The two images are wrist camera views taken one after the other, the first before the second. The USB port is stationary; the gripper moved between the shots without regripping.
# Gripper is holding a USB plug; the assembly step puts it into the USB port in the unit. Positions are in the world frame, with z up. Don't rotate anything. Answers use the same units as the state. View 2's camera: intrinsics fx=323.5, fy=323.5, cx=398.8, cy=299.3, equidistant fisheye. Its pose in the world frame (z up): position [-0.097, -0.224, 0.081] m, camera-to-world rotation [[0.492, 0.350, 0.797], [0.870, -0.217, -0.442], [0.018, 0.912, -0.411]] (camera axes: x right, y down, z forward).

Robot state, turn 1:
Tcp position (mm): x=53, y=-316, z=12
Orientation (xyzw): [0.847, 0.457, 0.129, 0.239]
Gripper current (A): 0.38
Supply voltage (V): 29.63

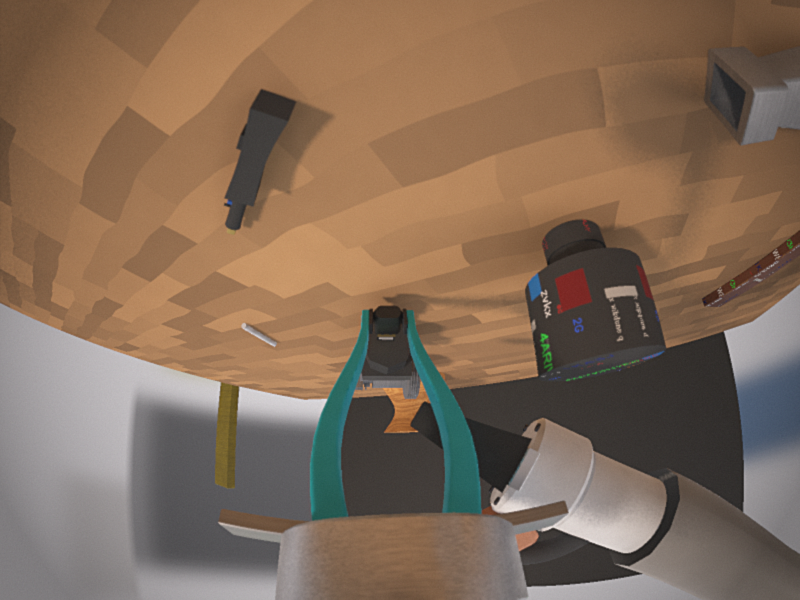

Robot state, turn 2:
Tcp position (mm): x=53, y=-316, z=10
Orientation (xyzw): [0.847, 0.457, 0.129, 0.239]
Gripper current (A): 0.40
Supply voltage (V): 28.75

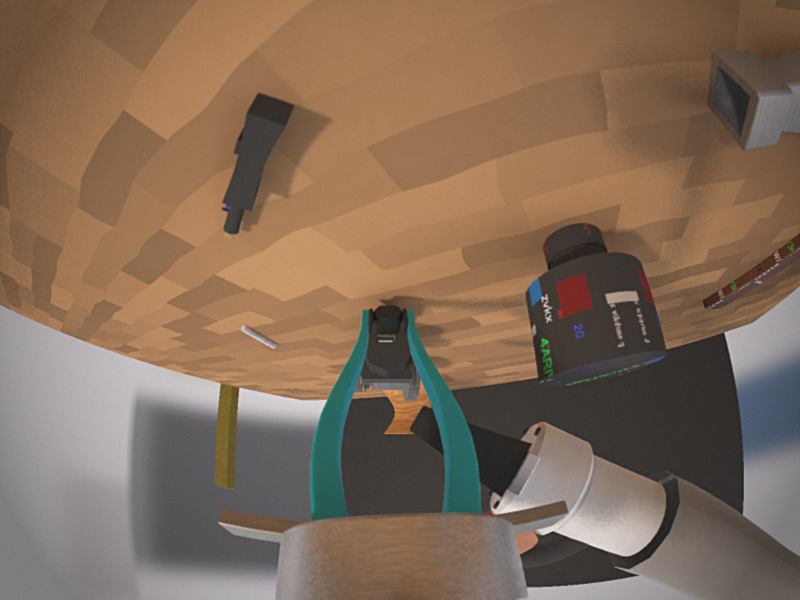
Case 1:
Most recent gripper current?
0.40 A
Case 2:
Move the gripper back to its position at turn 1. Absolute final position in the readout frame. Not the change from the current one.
x=53, y=-316, z=12
